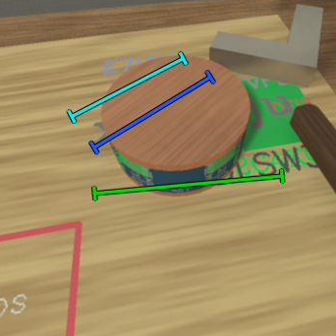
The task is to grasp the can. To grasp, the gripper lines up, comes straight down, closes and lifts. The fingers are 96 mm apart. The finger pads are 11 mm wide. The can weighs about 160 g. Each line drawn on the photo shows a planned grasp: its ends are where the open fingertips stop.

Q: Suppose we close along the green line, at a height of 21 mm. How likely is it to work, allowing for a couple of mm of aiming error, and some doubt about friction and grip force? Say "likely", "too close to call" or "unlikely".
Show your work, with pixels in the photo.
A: Open fingertips: (94, 193) and (282, 176)
Way in: clear.
The fingers overlap it by 14 mm from their tips.
They only catch its edge, so the first finger pushes it aside.
Answer: unlikely
